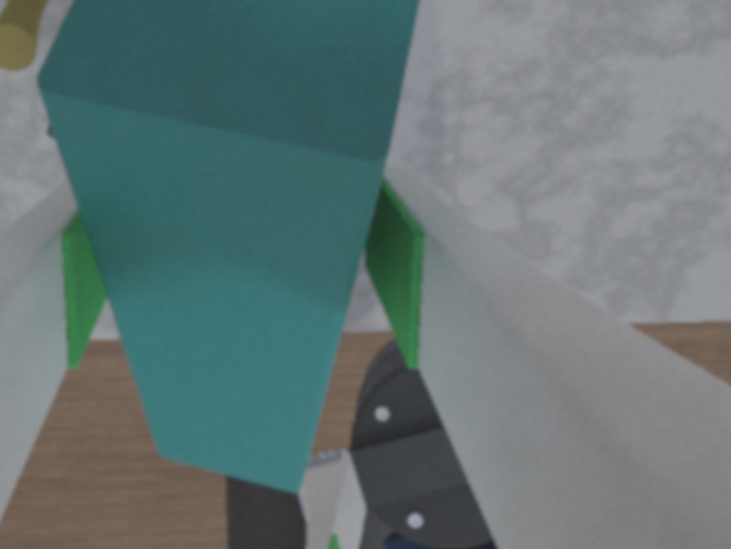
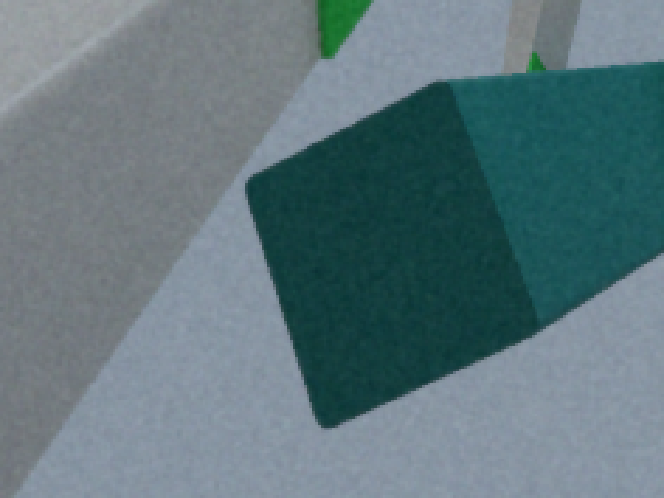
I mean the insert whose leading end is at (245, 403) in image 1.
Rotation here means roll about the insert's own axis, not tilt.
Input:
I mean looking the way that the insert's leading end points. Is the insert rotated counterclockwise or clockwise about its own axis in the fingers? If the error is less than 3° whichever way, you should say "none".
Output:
clockwise
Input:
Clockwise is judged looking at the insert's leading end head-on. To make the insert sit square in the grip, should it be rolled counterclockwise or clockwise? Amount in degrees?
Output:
clockwise, 14°
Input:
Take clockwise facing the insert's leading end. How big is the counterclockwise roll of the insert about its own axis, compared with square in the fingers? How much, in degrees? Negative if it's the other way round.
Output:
14
